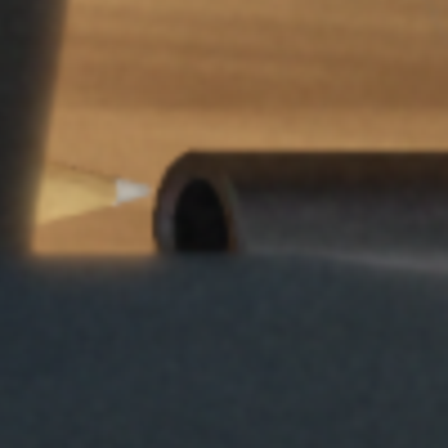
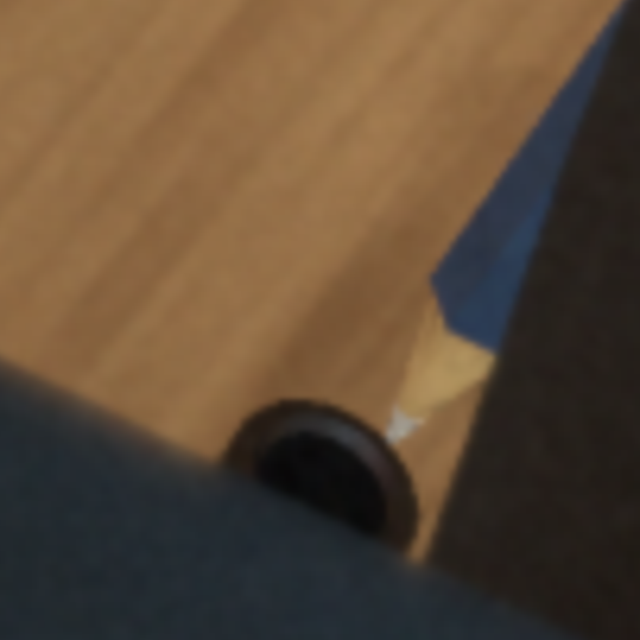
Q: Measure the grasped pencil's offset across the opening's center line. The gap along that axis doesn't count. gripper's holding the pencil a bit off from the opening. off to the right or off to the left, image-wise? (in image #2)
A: to the right
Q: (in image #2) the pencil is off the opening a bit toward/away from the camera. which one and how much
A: away, 3.4 mm
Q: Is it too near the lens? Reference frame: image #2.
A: No
